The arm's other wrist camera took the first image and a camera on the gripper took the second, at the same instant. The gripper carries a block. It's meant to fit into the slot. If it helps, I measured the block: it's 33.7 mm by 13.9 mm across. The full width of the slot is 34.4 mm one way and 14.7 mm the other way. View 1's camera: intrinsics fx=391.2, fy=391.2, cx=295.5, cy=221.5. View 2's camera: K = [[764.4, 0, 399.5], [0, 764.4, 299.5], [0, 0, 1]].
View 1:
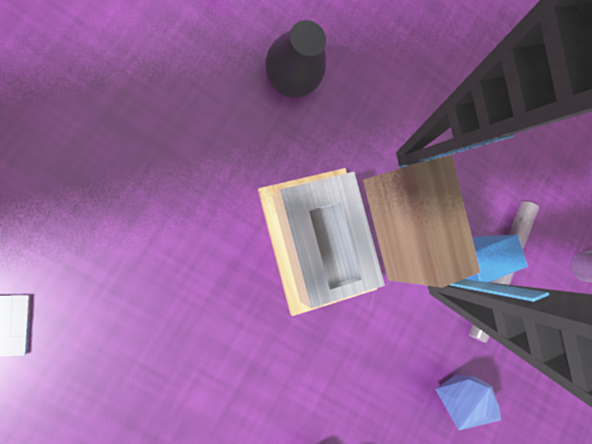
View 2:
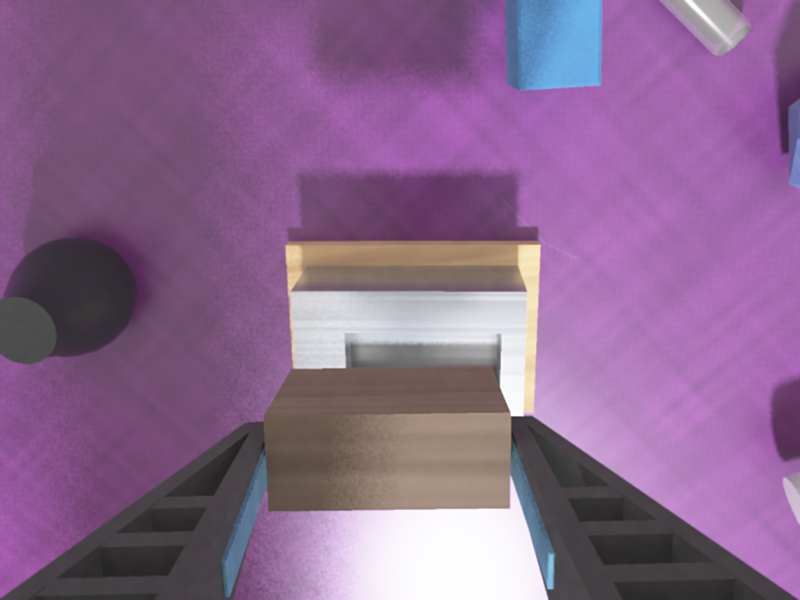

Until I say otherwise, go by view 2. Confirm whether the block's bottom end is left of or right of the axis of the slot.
left
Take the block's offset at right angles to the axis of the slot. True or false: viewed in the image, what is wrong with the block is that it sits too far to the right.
False
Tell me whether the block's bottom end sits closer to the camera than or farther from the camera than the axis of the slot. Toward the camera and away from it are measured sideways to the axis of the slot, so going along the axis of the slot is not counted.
closer
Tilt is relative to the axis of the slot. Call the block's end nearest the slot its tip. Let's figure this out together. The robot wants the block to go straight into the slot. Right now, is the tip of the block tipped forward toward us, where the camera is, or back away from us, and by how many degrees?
Back away from us, 8.4 degrees.
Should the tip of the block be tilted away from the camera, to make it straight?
No
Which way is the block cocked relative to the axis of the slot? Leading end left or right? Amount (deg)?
left, 1.7°
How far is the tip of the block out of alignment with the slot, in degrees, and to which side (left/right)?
1.7 degrees, left
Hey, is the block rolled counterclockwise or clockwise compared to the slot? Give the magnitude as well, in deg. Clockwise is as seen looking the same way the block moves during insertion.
counterclockwise, 0.4°
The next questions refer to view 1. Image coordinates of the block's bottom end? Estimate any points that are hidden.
(392, 225)
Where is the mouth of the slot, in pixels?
(335, 245)
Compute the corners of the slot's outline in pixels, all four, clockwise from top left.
(308, 210), (340, 202), (361, 280), (329, 289)
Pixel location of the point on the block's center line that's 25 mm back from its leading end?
(447, 219)
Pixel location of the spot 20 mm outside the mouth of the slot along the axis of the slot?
(352, 244)
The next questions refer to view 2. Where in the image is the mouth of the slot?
(422, 364)
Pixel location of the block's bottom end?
(391, 406)
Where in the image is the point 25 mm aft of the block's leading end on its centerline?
(388, 462)
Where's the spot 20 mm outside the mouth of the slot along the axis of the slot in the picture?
(420, 403)
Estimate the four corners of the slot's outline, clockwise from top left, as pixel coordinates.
(344, 332), (501, 333), (500, 395), (346, 393)
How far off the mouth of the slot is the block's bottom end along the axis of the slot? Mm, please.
39.3 mm
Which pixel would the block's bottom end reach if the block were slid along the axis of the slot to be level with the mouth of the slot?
(403, 327)
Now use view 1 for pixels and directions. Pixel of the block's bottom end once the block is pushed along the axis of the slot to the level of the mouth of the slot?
(351, 230)
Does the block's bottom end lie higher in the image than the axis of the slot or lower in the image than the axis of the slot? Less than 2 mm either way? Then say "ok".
higher
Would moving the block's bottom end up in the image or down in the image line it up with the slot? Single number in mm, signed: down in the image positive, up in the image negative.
5.5
